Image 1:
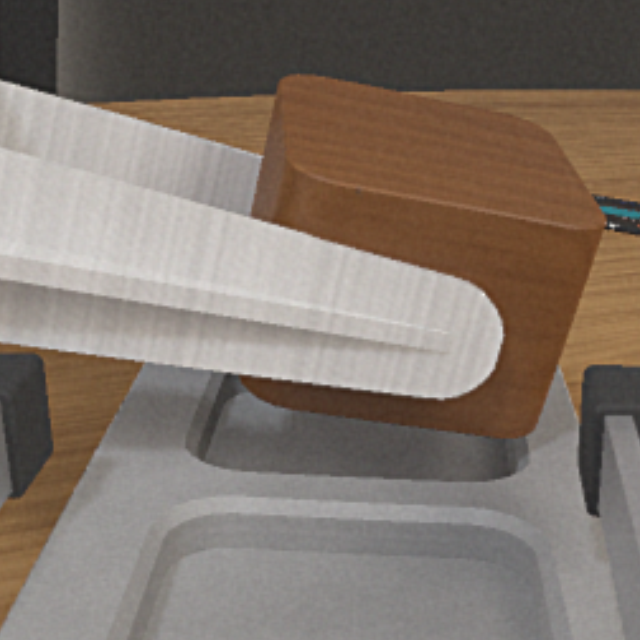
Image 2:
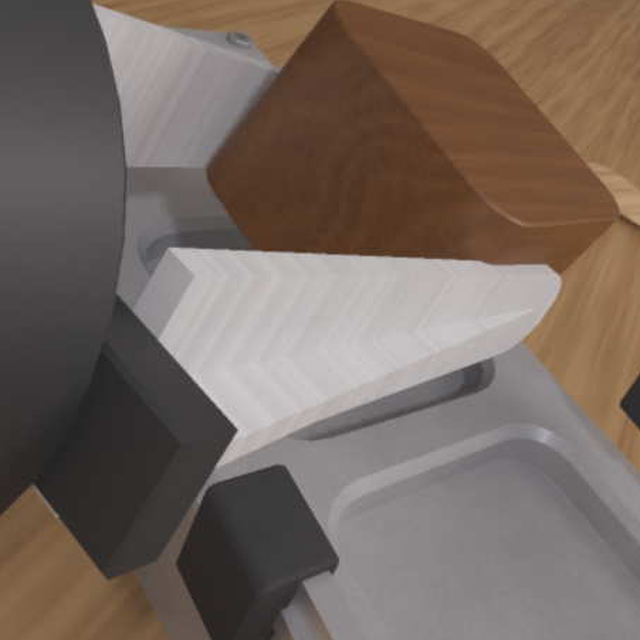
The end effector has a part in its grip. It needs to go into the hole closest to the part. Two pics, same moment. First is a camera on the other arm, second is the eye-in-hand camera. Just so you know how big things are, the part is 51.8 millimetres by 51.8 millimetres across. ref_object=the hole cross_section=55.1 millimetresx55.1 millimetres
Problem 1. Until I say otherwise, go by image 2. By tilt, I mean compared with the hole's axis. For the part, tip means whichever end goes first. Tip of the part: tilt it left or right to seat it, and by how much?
Right by 14°
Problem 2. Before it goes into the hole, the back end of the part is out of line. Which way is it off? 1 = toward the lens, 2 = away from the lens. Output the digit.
2
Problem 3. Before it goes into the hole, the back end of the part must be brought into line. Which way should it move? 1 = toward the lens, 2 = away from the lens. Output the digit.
1
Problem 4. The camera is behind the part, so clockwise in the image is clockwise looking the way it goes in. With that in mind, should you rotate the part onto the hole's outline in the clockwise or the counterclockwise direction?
Rotate it in the clockwise direction.
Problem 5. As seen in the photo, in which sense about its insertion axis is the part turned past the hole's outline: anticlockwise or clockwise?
anticlockwise
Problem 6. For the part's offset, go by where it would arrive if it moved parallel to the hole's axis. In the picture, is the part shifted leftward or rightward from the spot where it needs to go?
It's shifted rightward.
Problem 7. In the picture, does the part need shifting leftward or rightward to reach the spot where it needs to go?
It needs shifting leftward.
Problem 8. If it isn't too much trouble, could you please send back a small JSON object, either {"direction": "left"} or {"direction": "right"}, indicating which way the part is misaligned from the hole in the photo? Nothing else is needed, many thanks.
{"direction": "right"}
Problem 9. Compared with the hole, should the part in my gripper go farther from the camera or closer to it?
It should go closer to the camera.
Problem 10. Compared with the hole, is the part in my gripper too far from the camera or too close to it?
It's too far from the camera.
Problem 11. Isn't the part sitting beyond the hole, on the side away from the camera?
Yes
